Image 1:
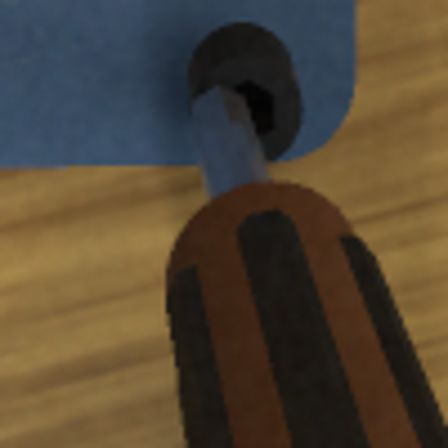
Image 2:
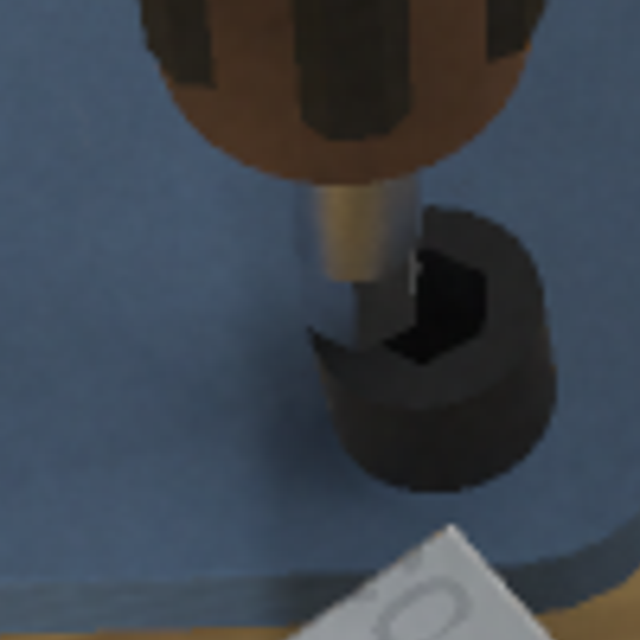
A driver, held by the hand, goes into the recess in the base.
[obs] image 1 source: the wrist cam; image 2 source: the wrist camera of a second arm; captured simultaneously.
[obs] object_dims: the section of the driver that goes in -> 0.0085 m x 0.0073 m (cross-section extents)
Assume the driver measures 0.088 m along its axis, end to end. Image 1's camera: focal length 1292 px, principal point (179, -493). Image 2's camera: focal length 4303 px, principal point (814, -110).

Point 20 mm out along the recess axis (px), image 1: (261, 191)
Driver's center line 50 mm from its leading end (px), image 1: (294, 383)
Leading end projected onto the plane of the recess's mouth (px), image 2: (361, 304)
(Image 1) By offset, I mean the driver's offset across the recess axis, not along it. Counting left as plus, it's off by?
4.1 mm
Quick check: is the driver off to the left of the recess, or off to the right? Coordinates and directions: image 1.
It's off to the left.
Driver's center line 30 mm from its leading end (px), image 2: (345, 57)
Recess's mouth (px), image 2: (425, 305)
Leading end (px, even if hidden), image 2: (360, 300)
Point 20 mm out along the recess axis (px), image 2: (390, 134)
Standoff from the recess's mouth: 0.5 mm
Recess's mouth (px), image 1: (247, 112)
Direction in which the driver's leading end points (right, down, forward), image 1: [-0.12, -0.07, 0.99]
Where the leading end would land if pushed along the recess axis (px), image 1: (217, 110)
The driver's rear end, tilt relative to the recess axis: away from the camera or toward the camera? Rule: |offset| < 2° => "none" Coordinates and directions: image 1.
Away
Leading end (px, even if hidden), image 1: (217, 112)
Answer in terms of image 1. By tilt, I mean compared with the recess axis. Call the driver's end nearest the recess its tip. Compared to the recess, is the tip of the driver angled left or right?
Left.
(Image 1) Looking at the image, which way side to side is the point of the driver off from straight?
Left
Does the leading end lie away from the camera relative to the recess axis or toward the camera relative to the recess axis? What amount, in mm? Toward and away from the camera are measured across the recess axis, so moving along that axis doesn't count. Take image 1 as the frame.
Toward, 0.9 mm
